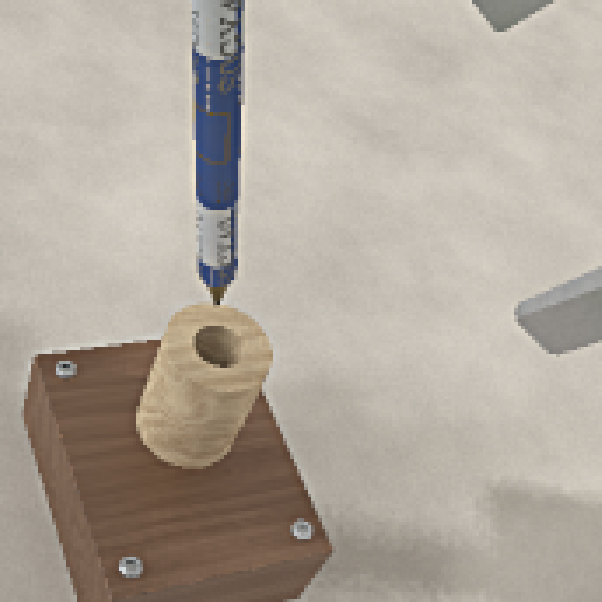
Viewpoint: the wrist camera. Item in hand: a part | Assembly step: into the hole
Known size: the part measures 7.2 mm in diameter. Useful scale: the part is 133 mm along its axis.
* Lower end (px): (217, 304)
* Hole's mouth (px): (219, 345)
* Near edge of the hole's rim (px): (211, 364)
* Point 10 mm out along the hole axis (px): (233, 313)
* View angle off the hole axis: 41°
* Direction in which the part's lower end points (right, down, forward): [0.03, 0.47, 0.88]
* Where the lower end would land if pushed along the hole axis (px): (212, 317)

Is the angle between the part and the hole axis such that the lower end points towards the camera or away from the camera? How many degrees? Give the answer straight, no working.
Away, 13°

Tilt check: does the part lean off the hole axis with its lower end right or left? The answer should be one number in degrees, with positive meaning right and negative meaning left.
+11

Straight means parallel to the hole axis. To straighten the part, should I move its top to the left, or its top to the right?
Top to the right

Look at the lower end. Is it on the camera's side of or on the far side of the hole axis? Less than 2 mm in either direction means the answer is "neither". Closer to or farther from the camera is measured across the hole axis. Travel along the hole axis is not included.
Far side

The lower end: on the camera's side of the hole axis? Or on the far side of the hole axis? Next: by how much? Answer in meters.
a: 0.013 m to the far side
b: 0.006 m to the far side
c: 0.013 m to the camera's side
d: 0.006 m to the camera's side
b
